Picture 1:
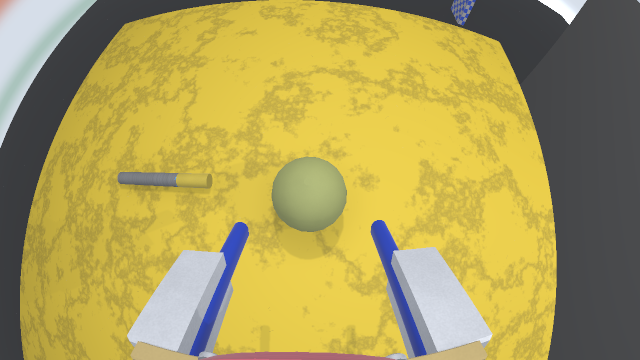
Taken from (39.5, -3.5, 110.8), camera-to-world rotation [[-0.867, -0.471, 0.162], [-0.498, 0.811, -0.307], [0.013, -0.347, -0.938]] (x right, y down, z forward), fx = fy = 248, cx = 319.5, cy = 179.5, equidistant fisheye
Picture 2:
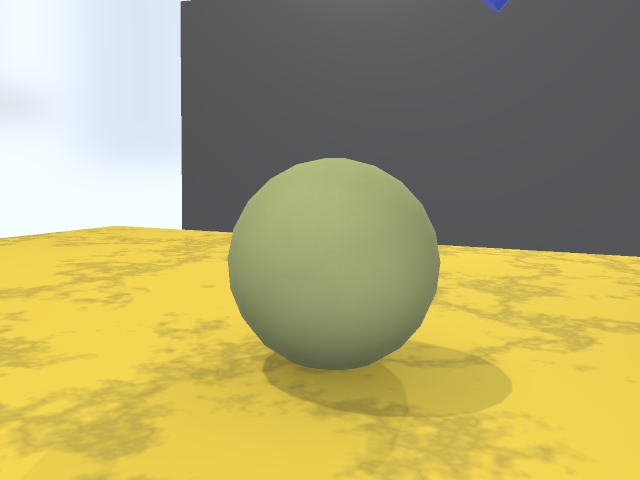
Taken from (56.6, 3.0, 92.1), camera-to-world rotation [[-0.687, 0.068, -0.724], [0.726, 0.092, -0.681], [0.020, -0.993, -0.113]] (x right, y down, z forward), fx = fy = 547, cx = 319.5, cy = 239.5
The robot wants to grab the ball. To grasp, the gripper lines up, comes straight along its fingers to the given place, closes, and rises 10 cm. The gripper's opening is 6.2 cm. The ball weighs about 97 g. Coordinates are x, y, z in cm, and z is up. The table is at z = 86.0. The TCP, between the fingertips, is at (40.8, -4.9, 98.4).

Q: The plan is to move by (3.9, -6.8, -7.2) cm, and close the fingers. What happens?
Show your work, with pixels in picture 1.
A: Open fingertips: (278, 154) and (348, 153)
Their height above the table: 5.2 cm
Way in: clear.
The fingers overlap it by 2.0 cm from their tips.
They meet a corner or a slope.
That's too steep for friction to hold.
Answer: It slips out as the fingers close.

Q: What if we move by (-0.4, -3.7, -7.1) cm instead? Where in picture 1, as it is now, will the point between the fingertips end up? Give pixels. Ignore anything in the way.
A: (339, 207)

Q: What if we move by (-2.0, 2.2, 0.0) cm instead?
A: (323, 288)

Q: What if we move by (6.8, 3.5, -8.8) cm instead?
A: (226, 238)

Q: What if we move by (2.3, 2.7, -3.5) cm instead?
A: (259, 256)
